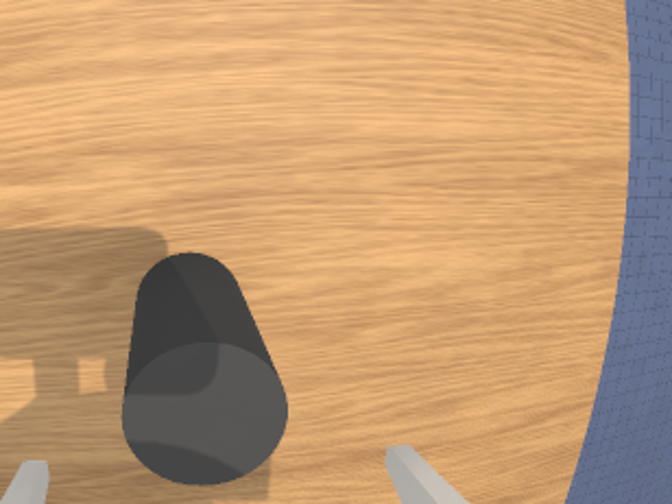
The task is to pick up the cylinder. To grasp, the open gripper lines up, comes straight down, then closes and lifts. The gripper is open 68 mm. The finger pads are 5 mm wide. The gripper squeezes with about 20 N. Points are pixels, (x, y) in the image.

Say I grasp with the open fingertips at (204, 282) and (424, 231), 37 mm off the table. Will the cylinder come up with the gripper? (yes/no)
no
